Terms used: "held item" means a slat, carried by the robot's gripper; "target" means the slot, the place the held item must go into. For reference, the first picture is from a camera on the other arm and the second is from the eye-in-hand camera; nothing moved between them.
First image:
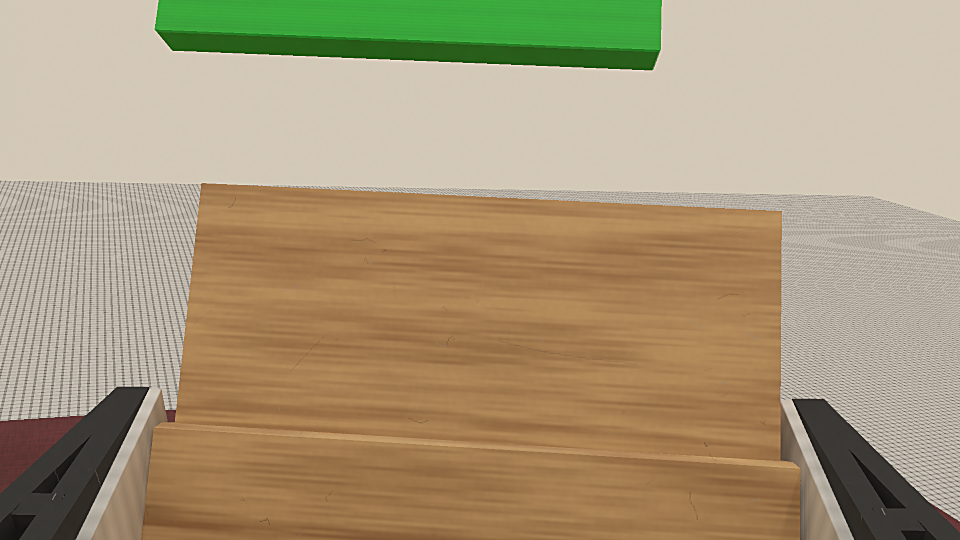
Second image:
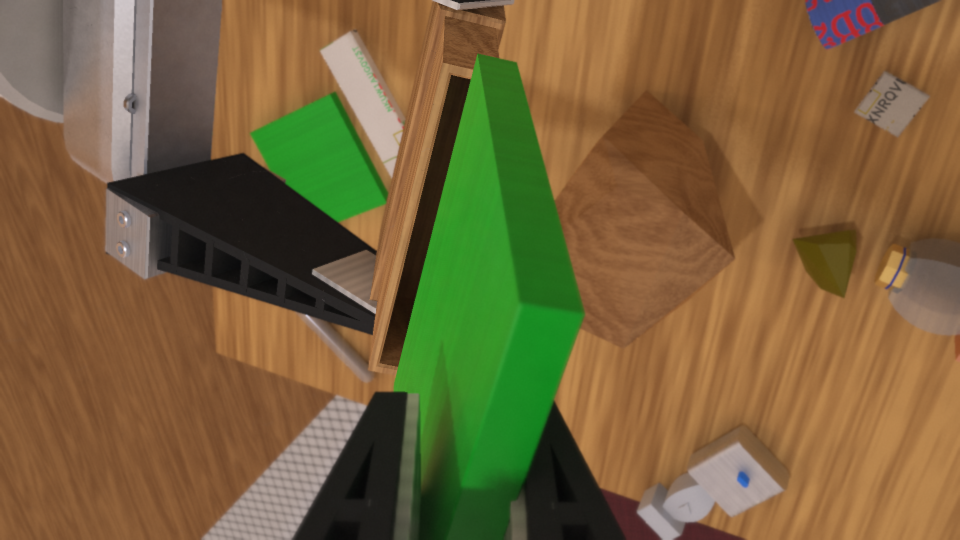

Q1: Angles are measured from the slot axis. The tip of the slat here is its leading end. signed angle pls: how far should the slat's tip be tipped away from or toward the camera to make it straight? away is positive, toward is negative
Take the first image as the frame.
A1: +2°
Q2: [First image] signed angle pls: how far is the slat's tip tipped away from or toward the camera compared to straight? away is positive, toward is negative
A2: -2°
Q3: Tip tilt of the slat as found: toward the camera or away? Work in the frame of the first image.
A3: As found, the tip is tilted 2° toward the camera.
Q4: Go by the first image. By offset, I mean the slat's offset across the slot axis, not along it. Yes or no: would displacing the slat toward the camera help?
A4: Yes
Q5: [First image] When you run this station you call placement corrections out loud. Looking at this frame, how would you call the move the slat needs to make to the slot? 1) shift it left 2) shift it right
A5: 2
